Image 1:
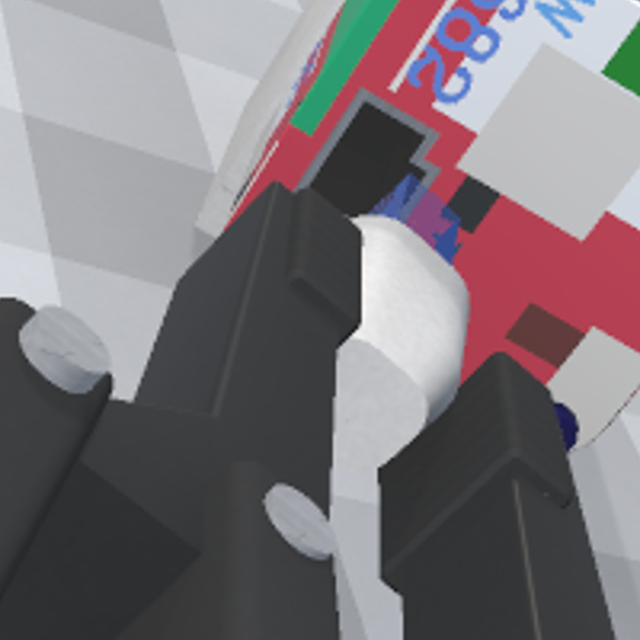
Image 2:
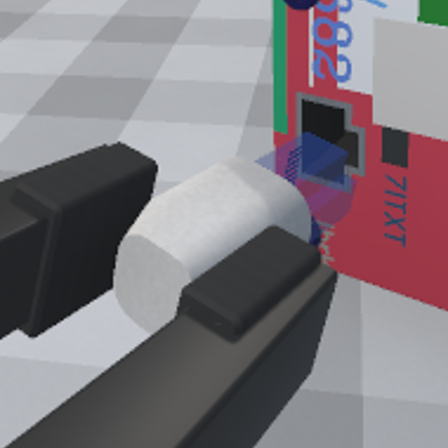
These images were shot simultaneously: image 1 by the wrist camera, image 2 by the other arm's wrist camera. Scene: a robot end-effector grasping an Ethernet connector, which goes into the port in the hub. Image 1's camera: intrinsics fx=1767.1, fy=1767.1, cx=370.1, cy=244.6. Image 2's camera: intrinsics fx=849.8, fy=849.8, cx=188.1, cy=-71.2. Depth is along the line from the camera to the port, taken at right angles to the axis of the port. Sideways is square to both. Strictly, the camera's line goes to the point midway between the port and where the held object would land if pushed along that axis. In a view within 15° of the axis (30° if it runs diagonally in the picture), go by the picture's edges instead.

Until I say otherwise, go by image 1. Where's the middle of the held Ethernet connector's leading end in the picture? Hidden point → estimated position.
[394, 233]
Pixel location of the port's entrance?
[364, 164]
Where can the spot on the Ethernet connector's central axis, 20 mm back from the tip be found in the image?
[372, 321]
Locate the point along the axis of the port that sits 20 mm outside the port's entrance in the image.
[341, 257]
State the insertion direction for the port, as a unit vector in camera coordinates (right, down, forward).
[0.11, -0.47, 0.88]
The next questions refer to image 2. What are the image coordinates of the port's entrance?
[323, 141]
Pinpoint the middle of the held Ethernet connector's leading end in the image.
[319, 177]
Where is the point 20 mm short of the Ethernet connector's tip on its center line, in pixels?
[236, 233]
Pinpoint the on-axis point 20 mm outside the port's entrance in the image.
[255, 199]
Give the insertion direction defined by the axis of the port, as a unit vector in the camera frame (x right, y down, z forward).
[0.58, -0.19, 0.79]
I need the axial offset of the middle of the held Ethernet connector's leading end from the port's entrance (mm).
10.5
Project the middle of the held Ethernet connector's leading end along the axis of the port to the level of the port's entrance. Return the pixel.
[351, 148]
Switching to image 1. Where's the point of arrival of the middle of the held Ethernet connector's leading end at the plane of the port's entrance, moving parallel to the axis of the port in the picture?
[404, 186]
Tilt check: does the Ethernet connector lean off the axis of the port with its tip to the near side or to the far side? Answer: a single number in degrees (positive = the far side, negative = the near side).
+5
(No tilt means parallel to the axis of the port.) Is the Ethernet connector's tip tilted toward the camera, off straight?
No.
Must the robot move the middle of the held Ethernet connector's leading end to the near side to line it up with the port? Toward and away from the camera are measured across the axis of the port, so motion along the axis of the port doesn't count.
Yes
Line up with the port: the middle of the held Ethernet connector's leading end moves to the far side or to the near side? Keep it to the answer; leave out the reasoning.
Near side
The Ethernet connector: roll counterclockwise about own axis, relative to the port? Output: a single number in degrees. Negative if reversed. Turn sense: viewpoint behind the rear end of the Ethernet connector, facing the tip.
-11
